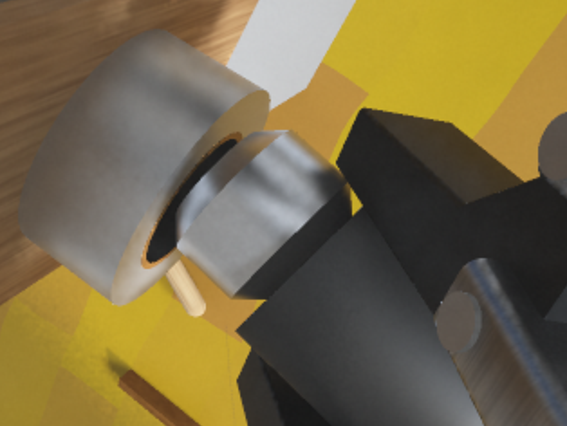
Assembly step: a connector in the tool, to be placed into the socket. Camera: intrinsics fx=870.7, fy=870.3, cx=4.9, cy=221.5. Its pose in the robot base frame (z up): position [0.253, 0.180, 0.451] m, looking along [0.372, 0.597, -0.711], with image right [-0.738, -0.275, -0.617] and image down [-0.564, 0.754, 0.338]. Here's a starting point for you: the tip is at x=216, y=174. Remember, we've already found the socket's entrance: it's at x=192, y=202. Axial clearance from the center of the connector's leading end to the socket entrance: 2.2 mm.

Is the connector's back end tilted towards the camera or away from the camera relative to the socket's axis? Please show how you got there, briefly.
If it were straight, the connector would be seen about 77° from end-on
It's seen about 82° from end-on
Its back end leans 82 - 77 = 5° away from the camera, so its tip points towards the camera
Answer: away
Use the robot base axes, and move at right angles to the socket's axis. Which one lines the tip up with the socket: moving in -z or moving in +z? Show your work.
Move down in the image ≈ 4.4 mm, along [0.00, 0.86, 0.51]
Move away from the camera ≈ 8.1 mm, along [0.00, 0.51, -0.86]
z: 4.4 × 0.51 + 8.1 × -0.86 = -4.7 mm
Answer: -z
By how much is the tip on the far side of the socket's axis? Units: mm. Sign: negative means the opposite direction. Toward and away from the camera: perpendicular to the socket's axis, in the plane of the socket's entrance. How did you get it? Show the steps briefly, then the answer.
Tip at x=216, y=174, socket at x=192, y=202
Gap along the axis ≈ 2.2 mm
Pushed straight in, it lands at x=200, y=163
Its miss has a component of 15.4 px towards the camera
Scale that way ≈ 1.91 px/mm
Offset = 15.4 / 1.91 = 8.1 mm
Answer: -8.1
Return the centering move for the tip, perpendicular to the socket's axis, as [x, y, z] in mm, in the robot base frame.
[0.0, 7.9, -4.8]
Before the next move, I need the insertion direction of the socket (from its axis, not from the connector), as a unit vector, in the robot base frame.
[1.00, 0.00, 0.00]
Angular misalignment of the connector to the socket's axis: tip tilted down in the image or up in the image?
up
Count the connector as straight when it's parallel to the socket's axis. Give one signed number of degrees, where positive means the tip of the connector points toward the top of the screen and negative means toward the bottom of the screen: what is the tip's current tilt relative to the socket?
9
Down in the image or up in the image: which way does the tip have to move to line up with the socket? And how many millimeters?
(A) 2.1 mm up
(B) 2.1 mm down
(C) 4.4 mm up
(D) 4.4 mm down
D
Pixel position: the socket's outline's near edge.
x=176, y=193
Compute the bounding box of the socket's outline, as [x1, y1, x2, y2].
[145, 138, 237, 262]
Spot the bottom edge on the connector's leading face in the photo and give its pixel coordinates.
x=177, y=214
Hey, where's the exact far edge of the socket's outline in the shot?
x=206, y=209
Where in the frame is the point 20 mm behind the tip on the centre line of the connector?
x=350, y=296
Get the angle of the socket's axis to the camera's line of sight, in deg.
77
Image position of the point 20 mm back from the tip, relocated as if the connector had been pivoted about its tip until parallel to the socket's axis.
x=370, y=275
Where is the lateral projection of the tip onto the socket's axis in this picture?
x=206, y=212
